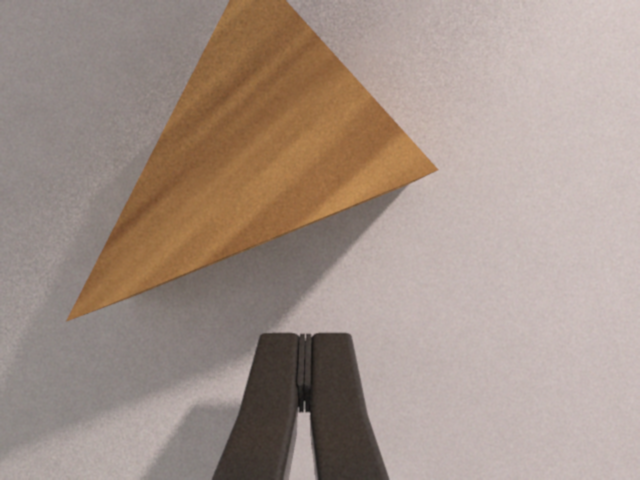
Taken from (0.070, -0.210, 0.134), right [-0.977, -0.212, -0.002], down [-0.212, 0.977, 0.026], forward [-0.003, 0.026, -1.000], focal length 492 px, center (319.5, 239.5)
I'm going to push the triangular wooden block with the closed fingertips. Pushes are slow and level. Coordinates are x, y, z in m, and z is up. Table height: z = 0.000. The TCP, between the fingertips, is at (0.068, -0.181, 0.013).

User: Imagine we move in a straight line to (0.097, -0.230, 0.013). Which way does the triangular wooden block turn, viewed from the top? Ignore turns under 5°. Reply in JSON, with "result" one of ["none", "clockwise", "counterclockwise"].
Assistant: {"result": "clockwise"}

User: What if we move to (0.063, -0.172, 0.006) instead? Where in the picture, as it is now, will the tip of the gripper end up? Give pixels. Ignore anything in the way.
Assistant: (315, 378)
